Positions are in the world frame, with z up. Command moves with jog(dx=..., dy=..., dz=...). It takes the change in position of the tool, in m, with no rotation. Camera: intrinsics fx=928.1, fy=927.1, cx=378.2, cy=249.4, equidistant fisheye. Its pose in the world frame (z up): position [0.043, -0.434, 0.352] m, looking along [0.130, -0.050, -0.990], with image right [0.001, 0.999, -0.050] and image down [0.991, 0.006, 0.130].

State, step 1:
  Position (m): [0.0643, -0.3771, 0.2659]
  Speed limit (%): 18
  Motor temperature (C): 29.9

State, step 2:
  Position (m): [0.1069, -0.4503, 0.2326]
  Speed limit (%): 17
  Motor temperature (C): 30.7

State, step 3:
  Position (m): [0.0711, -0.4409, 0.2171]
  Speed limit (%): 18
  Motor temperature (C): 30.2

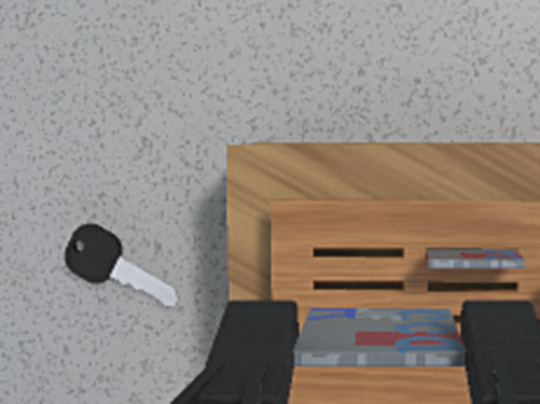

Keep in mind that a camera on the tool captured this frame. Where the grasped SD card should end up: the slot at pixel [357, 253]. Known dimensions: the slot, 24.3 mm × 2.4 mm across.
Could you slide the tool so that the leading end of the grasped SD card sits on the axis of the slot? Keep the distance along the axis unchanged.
jog(dx=0.0017, dy=-0.0103, dz=0.0000)
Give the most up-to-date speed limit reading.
18%
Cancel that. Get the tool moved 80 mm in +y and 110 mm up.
jog(dx=0.0000, dy=0.0800, dz=0.1100)
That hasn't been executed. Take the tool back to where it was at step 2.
jog(dx=0.0358, dy=-0.0094, dz=0.0155)
